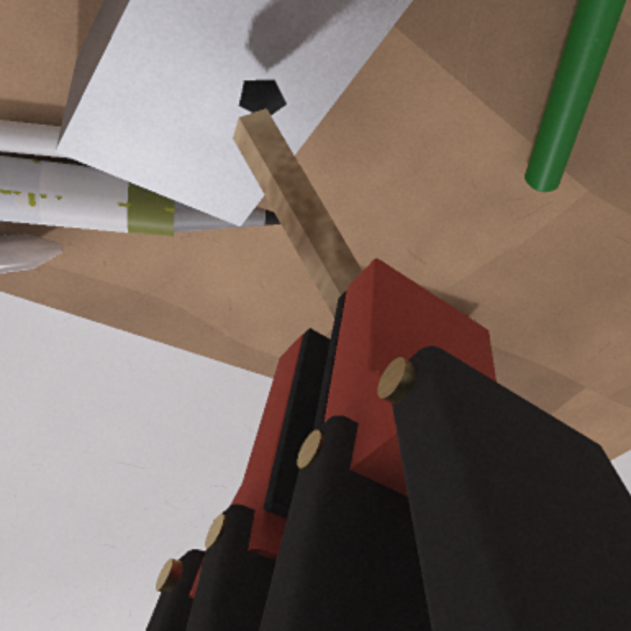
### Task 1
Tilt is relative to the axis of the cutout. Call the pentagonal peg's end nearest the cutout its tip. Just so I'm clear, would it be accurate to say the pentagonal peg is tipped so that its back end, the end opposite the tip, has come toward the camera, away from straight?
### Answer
No

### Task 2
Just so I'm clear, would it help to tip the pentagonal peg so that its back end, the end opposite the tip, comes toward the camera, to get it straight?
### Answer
Yes

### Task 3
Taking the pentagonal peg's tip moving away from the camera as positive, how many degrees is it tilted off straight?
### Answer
-15°

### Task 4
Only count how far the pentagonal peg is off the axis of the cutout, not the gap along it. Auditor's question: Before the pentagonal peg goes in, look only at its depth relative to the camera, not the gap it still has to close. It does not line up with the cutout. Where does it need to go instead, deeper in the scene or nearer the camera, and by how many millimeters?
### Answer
Deeper in the scene, 1.3 mm

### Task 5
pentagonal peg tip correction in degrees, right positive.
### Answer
22

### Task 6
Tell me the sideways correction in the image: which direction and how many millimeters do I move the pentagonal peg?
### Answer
Right, 1.8 mm

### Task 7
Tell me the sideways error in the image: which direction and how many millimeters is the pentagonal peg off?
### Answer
Left, 1.8 mm

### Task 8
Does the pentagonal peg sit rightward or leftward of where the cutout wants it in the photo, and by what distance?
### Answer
Leftward, 1.8 mm
